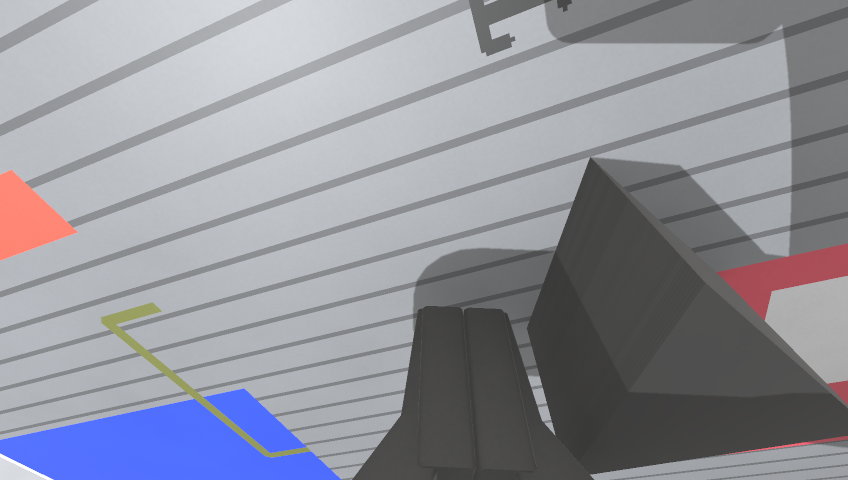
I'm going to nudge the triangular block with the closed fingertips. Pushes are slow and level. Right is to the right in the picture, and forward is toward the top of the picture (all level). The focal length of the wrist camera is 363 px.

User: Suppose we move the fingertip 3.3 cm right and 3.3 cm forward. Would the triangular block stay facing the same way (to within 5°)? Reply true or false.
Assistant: false
